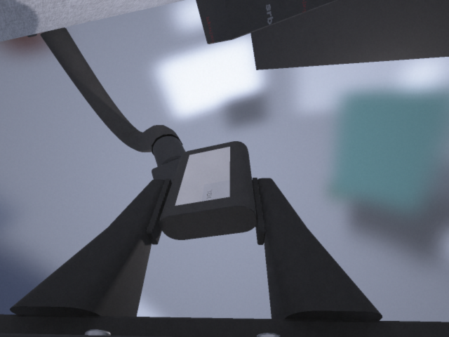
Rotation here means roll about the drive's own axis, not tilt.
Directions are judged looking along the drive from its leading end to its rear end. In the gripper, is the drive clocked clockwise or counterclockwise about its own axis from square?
clockwise

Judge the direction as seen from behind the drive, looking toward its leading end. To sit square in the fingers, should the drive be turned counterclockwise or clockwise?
clockwise

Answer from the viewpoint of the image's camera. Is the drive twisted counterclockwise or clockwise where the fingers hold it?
counterclockwise

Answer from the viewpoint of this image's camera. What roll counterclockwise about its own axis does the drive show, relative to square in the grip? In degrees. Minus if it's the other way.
13
